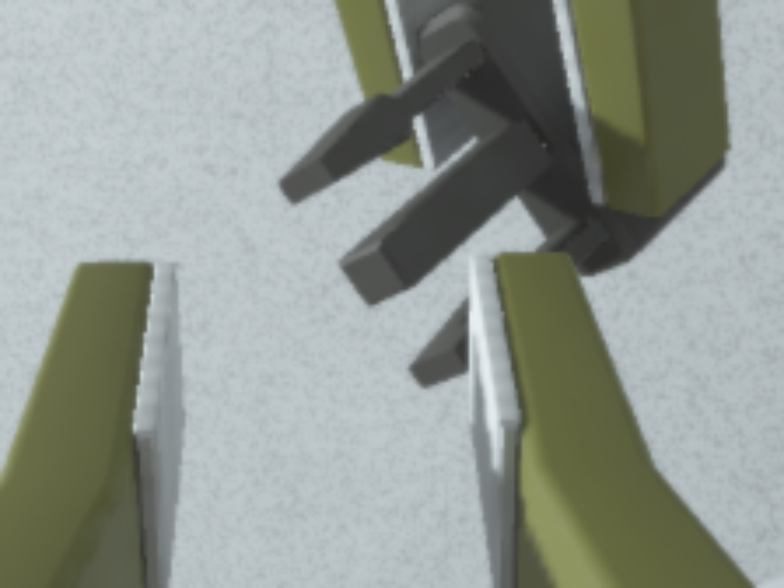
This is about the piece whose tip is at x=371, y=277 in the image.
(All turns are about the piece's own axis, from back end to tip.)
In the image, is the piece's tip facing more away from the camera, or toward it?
toward
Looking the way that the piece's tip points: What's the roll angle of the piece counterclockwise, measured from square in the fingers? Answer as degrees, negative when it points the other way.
-31
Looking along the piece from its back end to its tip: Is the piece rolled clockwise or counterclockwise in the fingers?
clockwise
